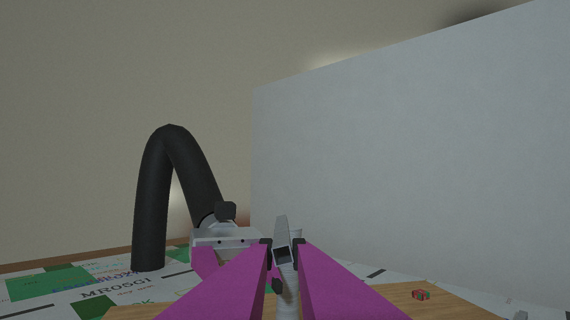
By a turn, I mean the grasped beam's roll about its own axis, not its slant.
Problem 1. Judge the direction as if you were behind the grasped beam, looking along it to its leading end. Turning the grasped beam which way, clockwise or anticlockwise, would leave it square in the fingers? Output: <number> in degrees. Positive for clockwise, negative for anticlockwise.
+13
